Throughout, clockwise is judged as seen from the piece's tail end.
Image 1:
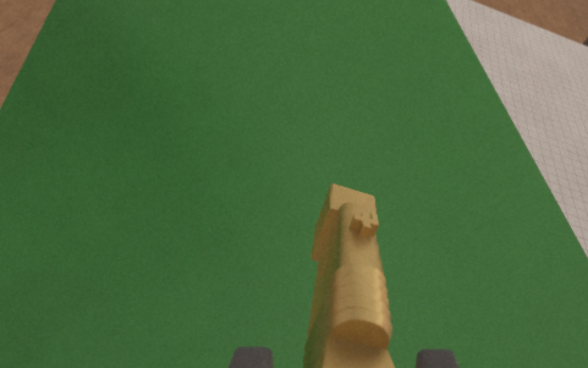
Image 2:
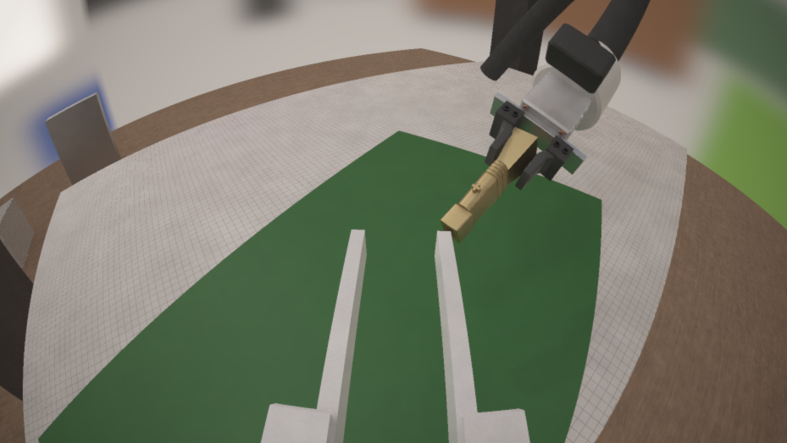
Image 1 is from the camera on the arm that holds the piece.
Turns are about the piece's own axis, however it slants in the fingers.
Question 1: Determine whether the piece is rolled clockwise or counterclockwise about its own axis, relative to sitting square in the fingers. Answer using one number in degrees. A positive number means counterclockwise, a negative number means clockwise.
-17.2

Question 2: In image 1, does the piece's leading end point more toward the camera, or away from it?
away
